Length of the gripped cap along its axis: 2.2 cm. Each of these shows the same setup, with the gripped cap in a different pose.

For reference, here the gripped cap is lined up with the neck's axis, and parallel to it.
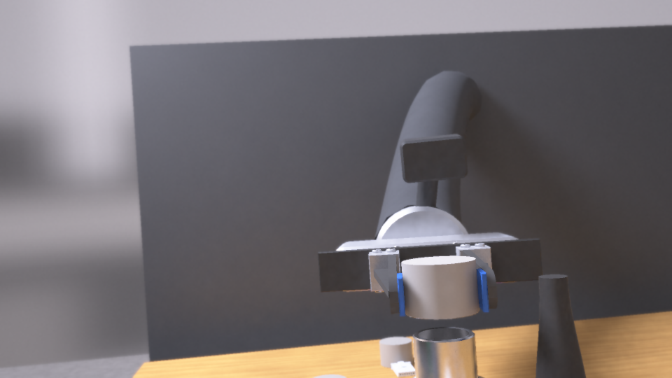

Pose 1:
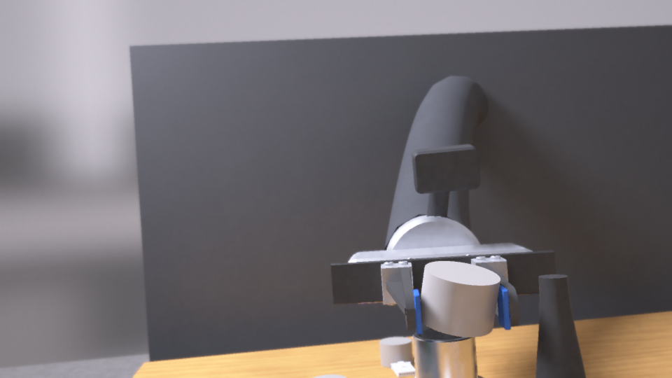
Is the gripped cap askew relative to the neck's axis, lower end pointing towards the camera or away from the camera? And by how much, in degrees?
Away, 9°
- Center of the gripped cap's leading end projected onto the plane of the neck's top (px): (455, 333)

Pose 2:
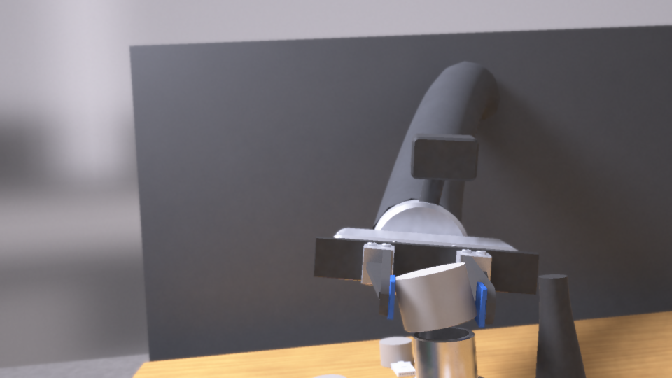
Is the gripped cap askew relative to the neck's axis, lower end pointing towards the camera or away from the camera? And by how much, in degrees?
Towards, 2°
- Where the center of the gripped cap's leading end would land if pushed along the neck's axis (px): (441, 334)

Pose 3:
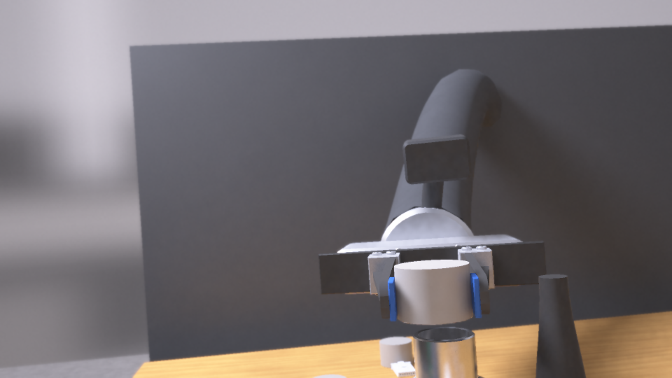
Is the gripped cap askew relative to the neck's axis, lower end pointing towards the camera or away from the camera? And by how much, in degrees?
0°
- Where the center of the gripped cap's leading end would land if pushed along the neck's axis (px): (436, 336)

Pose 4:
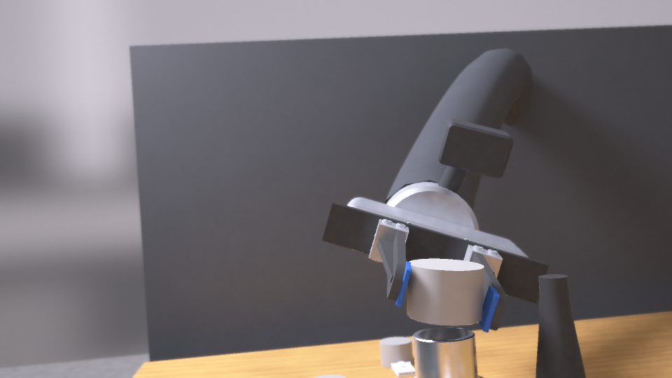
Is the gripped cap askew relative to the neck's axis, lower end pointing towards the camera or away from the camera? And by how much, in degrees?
Away, 2°
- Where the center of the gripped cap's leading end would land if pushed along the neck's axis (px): (445, 334)

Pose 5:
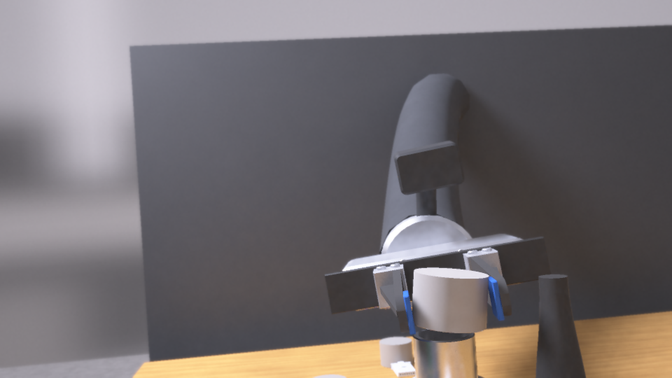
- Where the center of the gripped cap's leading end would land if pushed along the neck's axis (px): (449, 333)

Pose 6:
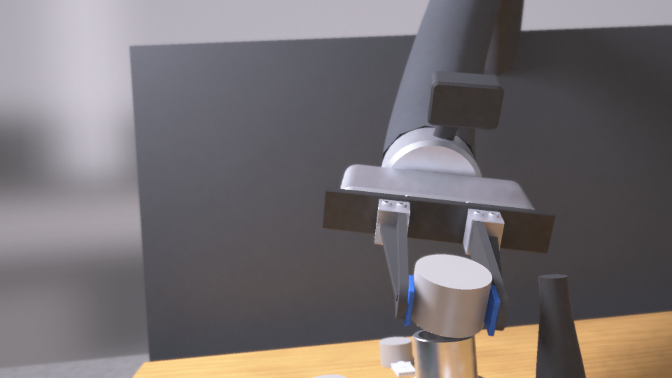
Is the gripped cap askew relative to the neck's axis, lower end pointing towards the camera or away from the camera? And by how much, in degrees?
Away, 19°
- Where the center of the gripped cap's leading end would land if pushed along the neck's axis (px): (447, 334)

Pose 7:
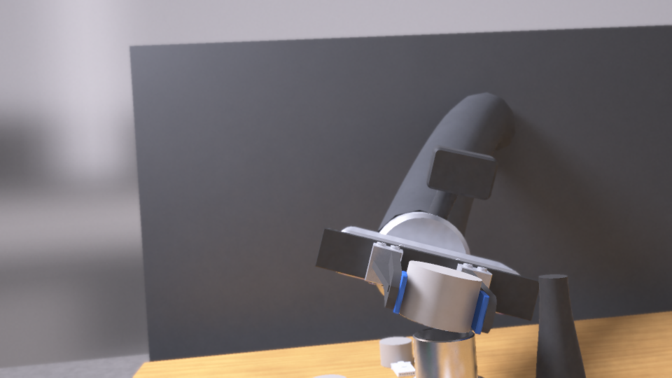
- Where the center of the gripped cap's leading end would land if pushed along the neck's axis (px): (434, 334)
